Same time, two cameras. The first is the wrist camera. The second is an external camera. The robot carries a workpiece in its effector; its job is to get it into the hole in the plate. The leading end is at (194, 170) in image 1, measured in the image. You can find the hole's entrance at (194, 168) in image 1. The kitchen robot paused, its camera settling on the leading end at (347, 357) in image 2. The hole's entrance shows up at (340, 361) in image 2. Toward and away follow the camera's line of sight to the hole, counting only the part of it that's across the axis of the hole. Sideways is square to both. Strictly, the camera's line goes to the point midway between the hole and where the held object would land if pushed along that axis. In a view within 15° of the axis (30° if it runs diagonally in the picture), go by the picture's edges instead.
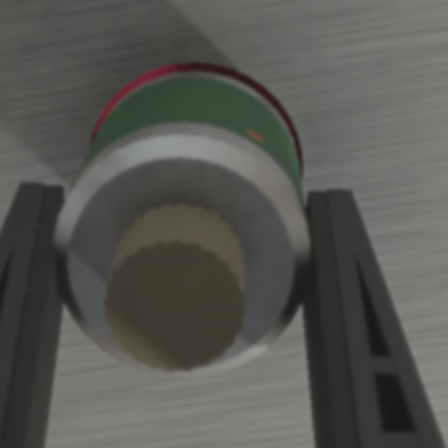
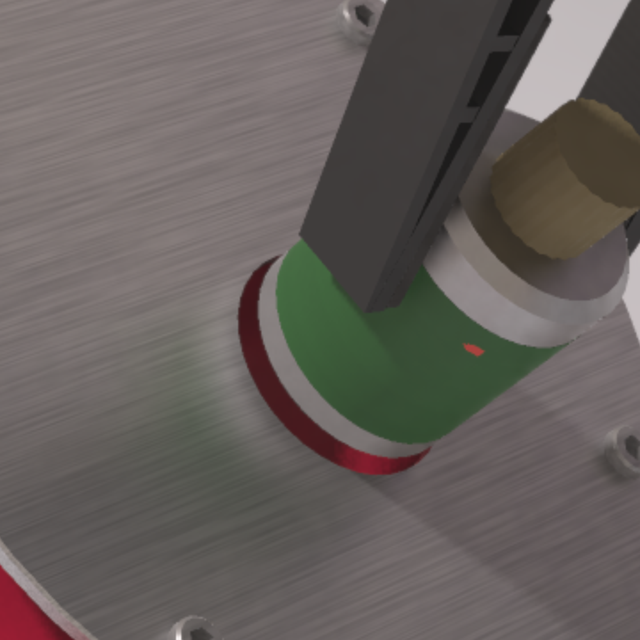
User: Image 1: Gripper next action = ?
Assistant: It's lined up and straight, so guide it straight in.
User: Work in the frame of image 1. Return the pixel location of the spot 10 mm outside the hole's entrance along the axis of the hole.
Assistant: (191, 188)
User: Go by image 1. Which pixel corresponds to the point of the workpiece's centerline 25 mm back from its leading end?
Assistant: (185, 227)
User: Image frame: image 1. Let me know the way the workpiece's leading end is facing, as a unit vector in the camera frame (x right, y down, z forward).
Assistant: [0.06, -0.29, 0.95]
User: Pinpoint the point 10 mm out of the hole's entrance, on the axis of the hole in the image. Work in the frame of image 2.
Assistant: (388, 324)
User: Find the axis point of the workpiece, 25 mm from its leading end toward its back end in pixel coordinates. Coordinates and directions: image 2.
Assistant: (470, 259)
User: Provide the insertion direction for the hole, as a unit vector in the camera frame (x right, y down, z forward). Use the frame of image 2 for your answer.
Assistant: [-0.51, 0.54, 0.67]
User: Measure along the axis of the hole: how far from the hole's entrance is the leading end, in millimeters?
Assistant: 1.3 mm
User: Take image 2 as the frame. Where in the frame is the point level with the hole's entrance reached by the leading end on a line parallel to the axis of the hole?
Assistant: (341, 362)
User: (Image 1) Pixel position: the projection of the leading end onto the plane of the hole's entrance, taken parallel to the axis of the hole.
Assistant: (194, 168)
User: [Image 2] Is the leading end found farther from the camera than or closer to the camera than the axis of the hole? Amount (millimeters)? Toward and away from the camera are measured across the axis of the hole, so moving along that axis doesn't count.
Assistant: 0.0 mm
